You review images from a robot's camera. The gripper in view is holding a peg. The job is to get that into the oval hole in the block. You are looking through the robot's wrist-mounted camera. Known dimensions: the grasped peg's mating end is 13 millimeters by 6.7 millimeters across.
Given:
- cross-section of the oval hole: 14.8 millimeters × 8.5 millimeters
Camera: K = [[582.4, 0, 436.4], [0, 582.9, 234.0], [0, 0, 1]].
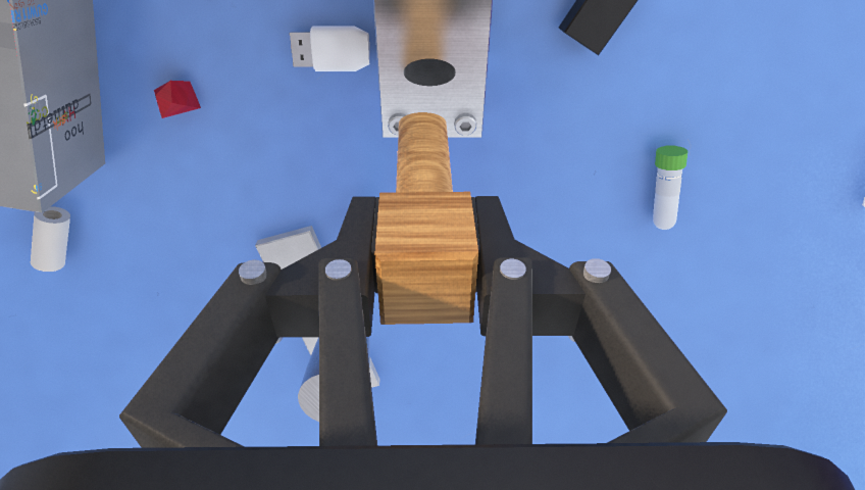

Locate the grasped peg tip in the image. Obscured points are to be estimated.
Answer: [422, 122]
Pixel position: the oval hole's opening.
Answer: [429, 72]
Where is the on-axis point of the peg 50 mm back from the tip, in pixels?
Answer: [425, 237]
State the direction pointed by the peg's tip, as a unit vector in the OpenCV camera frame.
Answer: [-0.03, -0.62, 0.78]
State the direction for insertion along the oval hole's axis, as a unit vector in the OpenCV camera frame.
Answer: [-0.02, -0.69, 0.72]
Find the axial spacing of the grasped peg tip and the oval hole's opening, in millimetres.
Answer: 14 mm
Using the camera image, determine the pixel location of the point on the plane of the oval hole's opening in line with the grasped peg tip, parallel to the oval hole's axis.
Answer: [422, 94]
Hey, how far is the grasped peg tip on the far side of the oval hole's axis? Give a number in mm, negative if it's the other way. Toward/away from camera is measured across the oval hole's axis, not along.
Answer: 7
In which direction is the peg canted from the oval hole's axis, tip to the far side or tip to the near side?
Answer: Far side
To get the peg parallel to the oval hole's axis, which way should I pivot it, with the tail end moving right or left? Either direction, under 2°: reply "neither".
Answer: neither
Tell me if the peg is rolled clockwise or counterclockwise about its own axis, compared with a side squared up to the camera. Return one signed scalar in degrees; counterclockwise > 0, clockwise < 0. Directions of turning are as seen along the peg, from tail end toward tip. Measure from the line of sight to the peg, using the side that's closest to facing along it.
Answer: -1
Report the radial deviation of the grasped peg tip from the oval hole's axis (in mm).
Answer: 7 mm
